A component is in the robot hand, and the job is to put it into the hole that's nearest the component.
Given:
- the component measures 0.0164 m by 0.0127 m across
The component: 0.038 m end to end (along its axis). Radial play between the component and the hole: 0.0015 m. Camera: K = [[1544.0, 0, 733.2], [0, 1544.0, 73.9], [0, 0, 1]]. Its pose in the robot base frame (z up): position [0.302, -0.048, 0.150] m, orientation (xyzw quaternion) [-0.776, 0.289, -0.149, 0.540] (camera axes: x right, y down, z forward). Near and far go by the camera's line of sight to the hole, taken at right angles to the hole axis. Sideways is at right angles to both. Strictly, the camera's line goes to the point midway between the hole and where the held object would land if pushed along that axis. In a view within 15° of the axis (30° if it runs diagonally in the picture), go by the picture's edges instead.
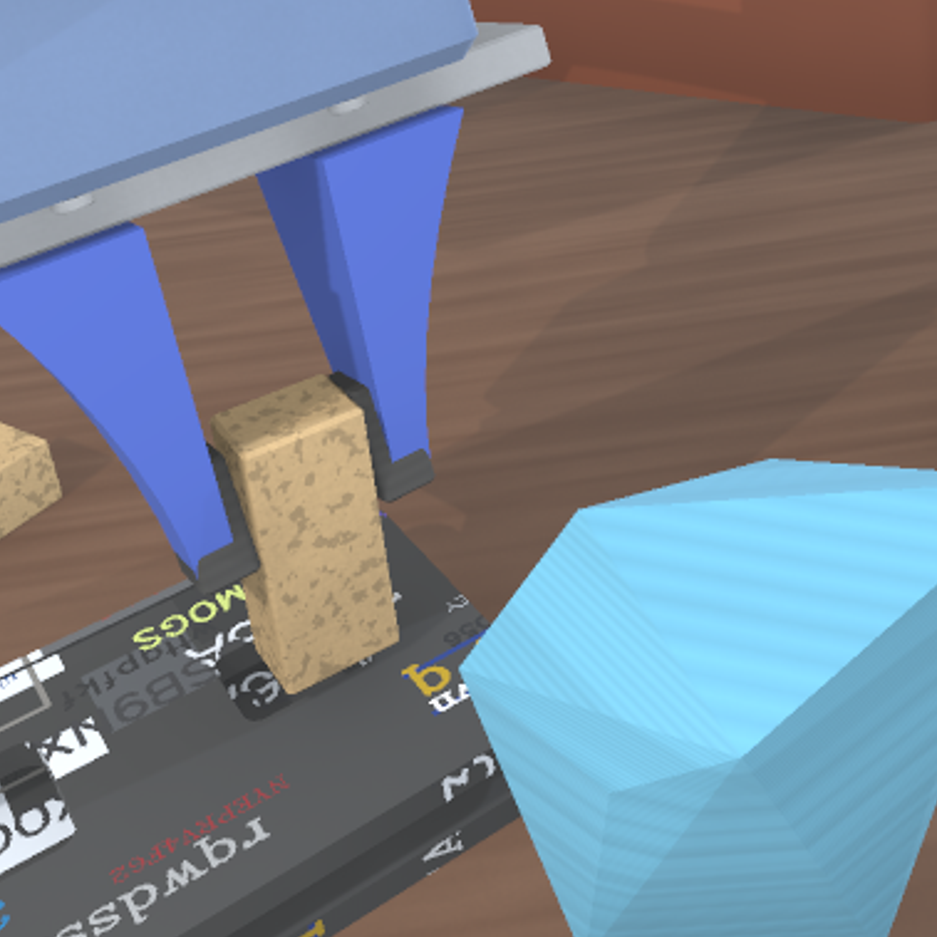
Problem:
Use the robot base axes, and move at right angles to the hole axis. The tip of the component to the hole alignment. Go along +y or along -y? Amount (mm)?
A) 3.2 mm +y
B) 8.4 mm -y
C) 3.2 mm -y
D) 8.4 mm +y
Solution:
A
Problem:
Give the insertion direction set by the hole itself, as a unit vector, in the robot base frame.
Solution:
[0.00, 0.00, -1.00]
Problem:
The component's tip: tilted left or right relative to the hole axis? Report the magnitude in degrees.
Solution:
left, 2°
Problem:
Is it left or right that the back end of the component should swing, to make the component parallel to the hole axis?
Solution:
left
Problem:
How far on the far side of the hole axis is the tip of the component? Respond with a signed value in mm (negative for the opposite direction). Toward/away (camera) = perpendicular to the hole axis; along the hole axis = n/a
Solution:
-2.1
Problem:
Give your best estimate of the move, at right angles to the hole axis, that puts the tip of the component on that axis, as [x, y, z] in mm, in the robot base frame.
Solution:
[-3.8, 3.2, 0.0]
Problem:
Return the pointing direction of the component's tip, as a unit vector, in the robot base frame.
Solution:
[-0.04, 0.00, -1.00]
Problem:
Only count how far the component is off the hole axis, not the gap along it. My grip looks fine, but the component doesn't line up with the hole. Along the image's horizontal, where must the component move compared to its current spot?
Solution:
To the left of it.
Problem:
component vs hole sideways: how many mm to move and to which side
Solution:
4.5 mm, left
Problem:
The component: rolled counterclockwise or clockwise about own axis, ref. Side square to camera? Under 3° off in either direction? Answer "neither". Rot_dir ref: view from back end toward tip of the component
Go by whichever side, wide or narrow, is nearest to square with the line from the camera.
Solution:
counterclockwise
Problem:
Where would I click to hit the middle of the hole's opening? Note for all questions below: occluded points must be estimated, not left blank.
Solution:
x=295, y=658
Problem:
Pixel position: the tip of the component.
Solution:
x=328, y=646
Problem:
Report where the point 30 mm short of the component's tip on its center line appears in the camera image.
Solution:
x=295, y=465
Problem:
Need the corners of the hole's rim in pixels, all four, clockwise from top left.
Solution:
x=208, y=662, x=336, y=597, x=383, y=654, x=250, y=726
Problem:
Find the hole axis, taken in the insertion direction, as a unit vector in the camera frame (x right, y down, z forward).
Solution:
[0.08, 0.92, 0.37]
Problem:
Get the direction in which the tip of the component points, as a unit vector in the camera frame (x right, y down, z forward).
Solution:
[0.05, 0.93, 0.35]
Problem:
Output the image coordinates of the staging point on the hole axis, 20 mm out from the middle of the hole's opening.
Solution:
x=268, y=543
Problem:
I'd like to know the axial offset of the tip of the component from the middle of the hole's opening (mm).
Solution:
1.9 mm
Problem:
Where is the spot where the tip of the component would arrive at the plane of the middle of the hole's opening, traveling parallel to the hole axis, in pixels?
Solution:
x=330, y=657
